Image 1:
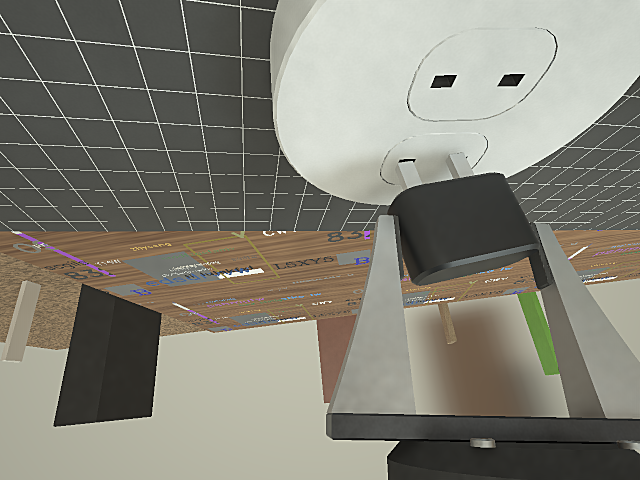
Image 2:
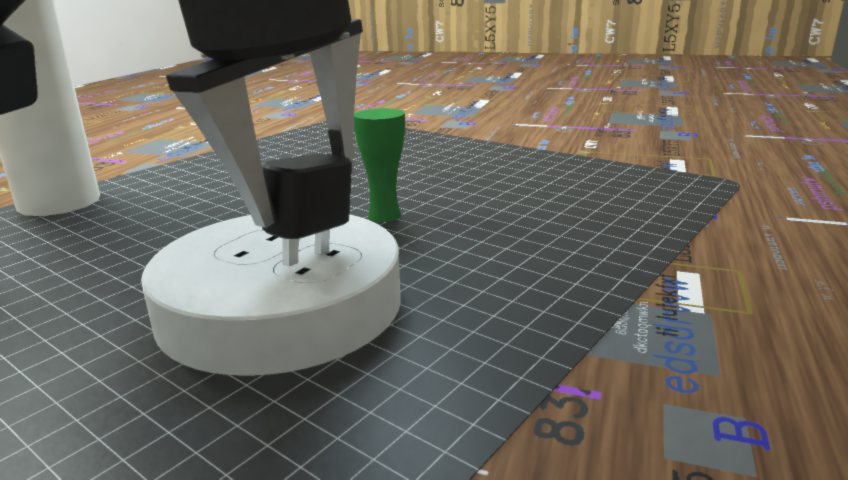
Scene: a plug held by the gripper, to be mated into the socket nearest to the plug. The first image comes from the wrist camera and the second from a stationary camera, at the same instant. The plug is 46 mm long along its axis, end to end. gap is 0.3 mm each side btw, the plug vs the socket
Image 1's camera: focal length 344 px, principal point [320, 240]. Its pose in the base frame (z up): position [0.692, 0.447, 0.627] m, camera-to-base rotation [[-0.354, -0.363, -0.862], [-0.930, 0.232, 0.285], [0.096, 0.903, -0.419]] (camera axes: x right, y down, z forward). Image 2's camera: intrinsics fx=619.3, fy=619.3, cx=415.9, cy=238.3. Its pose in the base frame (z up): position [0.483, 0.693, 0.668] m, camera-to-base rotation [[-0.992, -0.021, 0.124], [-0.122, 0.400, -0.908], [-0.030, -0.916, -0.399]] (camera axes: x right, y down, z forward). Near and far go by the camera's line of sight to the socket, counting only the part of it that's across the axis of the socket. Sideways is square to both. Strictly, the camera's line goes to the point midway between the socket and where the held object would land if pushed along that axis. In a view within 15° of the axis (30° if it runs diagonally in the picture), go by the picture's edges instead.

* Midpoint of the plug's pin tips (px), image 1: [428, 159]
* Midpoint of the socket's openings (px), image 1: [432, 161]
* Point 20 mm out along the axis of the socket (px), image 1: [444, 203]
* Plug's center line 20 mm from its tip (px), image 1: [447, 202]
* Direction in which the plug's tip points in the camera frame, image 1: [-0.24, -0.90, 0.37]
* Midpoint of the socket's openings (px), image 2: [318, 261]
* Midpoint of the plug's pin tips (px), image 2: [306, 258]
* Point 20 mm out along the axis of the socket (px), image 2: [314, 222]
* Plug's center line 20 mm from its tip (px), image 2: [307, 217]
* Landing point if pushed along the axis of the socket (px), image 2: [307, 262]
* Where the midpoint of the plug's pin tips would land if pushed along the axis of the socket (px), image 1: [427, 155]
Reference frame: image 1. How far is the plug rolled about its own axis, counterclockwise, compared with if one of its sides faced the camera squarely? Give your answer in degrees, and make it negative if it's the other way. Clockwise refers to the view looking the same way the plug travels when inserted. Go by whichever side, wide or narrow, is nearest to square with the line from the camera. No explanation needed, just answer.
-33
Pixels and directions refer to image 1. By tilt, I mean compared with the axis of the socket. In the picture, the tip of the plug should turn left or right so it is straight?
right
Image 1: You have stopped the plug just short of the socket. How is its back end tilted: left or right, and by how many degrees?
Right, 6°
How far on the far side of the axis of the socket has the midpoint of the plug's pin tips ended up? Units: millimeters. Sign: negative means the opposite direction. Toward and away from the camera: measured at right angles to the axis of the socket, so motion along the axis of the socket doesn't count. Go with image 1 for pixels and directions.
-5.2
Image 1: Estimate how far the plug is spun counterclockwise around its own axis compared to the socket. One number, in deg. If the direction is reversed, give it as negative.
-1
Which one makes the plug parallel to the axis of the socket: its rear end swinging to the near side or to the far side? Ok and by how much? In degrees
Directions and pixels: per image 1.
6° to the near side
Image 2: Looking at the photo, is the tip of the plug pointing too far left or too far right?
It's pointing too far left.
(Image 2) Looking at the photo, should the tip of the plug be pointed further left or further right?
It should be pointed further right.
